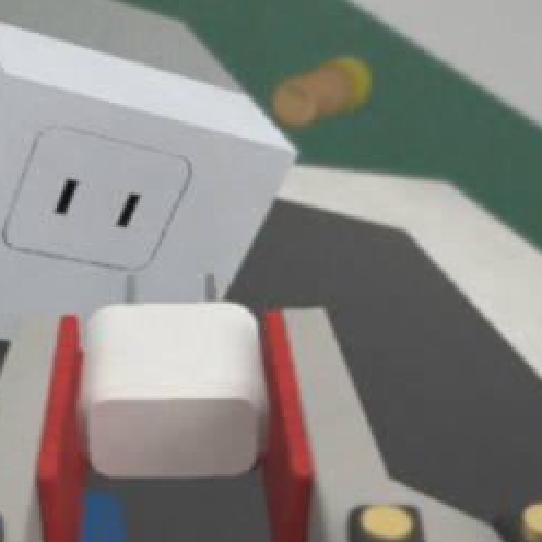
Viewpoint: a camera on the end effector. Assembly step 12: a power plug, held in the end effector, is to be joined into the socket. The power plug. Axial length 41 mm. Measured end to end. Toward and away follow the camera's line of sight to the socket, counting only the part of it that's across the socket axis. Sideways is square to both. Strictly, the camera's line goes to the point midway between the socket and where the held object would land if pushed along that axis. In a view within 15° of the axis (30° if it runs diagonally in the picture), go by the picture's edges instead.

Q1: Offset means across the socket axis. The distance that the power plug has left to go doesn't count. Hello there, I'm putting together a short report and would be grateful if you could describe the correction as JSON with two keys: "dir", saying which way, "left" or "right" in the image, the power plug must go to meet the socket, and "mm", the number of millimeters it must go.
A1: {"dir": "left", "mm": 3.5}
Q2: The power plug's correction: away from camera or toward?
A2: Toward the camera.
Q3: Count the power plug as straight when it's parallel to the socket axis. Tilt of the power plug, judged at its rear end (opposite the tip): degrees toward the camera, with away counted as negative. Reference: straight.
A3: 16°
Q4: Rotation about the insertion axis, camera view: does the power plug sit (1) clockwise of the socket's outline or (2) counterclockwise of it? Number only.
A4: 2
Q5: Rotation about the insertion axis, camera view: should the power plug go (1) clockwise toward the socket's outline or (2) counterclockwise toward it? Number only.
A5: 1
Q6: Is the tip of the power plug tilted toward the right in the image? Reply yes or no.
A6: yes
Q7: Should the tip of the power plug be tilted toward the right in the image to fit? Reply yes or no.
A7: no
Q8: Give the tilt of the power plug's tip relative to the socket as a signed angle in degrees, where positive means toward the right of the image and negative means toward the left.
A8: +14°
